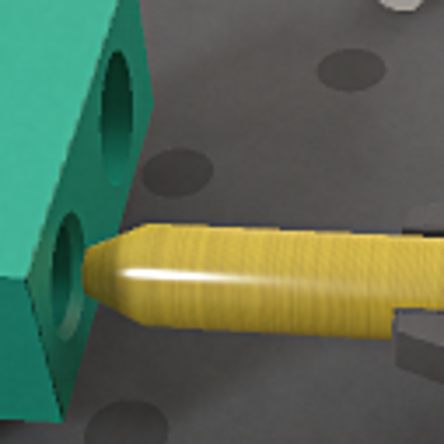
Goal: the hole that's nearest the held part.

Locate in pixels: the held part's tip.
(88, 271)
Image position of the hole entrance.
(69, 276)
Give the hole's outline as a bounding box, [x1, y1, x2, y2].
[54, 223, 82, 329]
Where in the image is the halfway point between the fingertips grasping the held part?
(397, 286)
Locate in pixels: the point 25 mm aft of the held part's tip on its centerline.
(226, 279)
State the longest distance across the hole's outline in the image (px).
106
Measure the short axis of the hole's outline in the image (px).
28
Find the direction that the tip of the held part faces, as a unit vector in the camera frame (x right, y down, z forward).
[-0.99, -0.06, 0.15]
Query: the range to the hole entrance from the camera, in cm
26.2 cm
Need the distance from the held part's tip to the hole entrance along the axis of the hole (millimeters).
3.3
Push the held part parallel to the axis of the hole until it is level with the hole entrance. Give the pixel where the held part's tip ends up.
(70, 270)
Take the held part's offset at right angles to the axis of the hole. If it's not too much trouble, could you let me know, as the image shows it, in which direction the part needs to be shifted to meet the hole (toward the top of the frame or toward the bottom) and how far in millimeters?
Toward the bottom of the frame, 1.1 mm
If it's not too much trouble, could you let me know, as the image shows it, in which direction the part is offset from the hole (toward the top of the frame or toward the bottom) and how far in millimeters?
Toward the top of the frame, 1.1 mm
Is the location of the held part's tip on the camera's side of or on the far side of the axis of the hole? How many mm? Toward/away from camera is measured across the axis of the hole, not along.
Unclear from this view: probably between 1.0 mm to the camera's side and 9.0 mm to the far side. I'd look again from closer, or from another side.
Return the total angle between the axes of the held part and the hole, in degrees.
0
